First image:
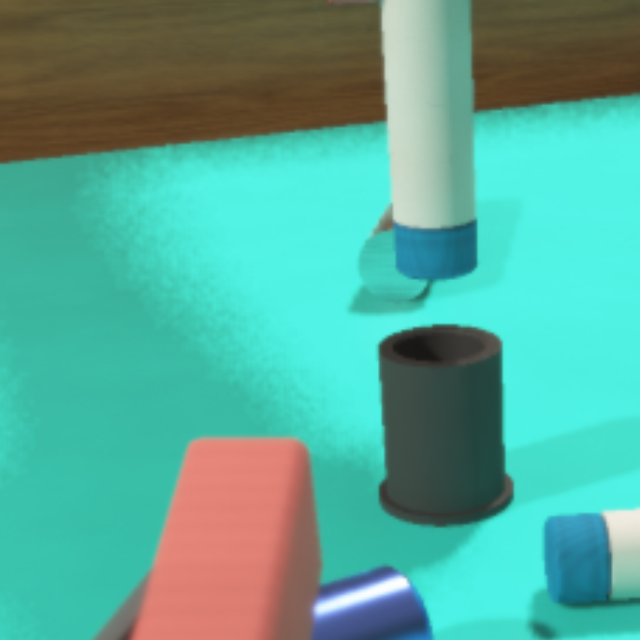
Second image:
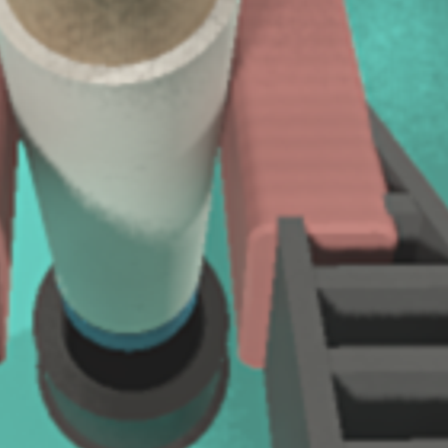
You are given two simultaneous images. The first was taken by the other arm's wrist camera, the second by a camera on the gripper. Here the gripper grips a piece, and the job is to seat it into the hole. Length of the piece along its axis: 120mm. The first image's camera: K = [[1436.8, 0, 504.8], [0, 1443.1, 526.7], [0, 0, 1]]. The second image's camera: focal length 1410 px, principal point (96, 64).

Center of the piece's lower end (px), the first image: (437, 269)
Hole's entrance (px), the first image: (440, 345)
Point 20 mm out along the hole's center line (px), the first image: (436, 260)
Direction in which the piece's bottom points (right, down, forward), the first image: [0.02, 0.89, 0.45]
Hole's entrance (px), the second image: (130, 320)
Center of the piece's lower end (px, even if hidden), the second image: (128, 282)
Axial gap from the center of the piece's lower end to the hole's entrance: 18 mm
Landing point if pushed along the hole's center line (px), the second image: (129, 311)
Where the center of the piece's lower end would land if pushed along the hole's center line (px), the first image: (440, 346)
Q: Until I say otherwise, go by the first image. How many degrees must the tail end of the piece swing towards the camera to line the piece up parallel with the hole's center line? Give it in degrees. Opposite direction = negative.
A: 0
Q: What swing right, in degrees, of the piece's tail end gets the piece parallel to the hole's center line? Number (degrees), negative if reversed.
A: 0
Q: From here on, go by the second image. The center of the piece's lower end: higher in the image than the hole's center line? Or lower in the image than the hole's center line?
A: Higher
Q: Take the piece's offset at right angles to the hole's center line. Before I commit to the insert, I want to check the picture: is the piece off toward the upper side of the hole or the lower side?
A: It's off toward the upper side in the picture.
